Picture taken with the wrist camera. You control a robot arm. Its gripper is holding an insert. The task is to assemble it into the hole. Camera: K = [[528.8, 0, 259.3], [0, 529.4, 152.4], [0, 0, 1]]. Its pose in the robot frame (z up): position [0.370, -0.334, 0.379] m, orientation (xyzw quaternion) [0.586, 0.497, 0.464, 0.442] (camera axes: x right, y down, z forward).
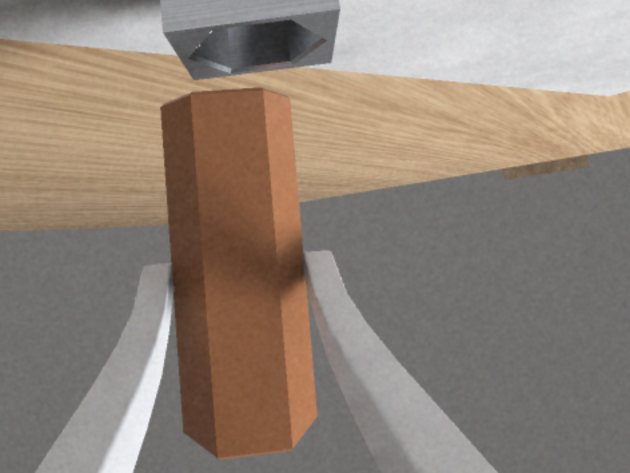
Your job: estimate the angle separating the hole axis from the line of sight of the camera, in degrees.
69°

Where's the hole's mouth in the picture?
[257, 49]

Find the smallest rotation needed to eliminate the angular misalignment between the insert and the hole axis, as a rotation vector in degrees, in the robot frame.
[-2, -7, 0]

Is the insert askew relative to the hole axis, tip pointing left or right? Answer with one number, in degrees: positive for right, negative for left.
1

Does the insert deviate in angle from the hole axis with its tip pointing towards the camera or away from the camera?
towards

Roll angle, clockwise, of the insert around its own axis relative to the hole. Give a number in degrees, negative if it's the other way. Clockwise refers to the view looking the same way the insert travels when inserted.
8

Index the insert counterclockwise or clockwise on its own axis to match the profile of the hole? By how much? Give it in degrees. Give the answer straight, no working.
counterclockwise, 8°

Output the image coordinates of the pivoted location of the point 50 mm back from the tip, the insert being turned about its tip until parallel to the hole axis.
[245, 306]

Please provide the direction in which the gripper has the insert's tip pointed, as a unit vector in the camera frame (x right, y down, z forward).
[-0.08, -0.99, 0.06]

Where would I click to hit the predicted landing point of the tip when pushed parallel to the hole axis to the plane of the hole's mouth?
[221, 52]

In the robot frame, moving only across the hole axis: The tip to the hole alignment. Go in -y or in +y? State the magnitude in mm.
+y, 9.1 mm

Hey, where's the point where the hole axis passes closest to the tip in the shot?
[262, 96]

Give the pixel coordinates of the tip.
[225, 99]

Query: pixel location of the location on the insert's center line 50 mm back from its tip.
[241, 302]

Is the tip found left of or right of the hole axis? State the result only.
left

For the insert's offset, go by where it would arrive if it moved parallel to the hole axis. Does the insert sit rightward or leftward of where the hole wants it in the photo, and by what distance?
Leftward, 9.2 mm

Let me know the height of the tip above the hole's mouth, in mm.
12.3 mm

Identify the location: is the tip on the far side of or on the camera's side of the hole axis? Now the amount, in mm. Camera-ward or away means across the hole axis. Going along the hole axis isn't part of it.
camera's side, 0.5 mm

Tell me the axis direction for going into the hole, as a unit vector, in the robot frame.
[0.00, 0.00, -1.00]
